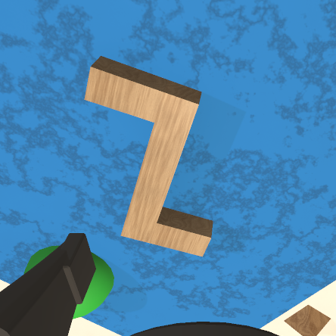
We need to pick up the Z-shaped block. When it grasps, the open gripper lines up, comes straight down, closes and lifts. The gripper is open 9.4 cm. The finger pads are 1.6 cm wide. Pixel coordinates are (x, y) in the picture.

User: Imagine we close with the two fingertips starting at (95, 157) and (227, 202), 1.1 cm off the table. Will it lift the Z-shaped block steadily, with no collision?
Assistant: Yes
